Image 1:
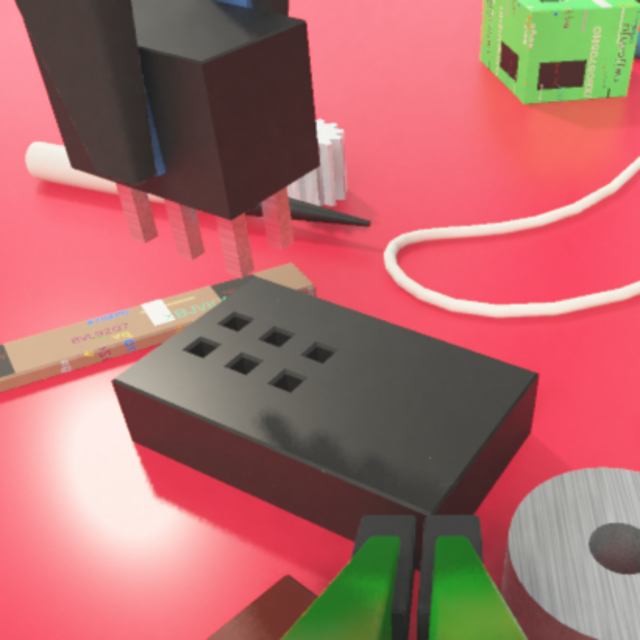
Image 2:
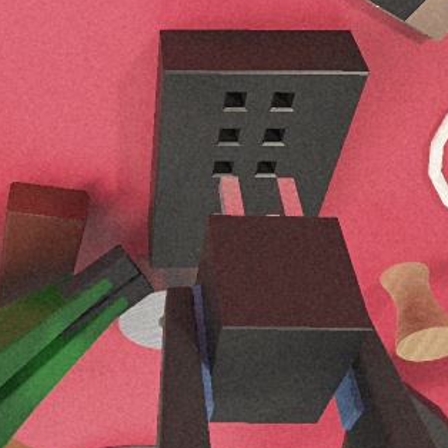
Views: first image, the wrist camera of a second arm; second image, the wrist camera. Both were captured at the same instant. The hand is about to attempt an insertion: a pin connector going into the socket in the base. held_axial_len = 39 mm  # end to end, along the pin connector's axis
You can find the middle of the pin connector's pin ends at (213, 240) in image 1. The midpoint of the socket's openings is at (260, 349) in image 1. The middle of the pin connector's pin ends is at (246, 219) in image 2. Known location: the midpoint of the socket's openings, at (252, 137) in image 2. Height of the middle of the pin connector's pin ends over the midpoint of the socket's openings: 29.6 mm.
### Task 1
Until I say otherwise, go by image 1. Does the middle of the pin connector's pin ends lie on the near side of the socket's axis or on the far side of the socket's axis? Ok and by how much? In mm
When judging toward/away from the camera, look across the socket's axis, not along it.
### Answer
Near side, 3.4 mm
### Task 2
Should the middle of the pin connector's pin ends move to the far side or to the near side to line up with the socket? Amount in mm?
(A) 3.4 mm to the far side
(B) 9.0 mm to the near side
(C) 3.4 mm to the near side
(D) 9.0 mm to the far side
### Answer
A
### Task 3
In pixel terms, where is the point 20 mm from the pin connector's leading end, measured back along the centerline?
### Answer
(191, 138)
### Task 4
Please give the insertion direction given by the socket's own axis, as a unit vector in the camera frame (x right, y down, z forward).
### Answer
[-0.04, 0.71, 0.70]
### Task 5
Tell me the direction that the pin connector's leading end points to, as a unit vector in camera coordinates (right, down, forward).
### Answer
[-0.03, 0.71, 0.71]
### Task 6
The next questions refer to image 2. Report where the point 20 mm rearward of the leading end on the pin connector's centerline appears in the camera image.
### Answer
(259, 293)
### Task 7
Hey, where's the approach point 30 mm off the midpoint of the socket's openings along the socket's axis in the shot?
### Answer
(273, 225)
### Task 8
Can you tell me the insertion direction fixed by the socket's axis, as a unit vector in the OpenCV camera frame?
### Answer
[-0.02, -0.71, 0.71]
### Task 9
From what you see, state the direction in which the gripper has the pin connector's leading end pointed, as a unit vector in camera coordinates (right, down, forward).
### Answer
[-0.01, -0.71, 0.71]
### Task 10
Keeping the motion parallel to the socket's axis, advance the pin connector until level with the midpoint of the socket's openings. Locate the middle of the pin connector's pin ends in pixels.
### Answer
(229, 132)
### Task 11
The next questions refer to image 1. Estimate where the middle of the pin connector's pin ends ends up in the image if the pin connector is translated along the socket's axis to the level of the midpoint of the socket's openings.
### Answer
(237, 362)
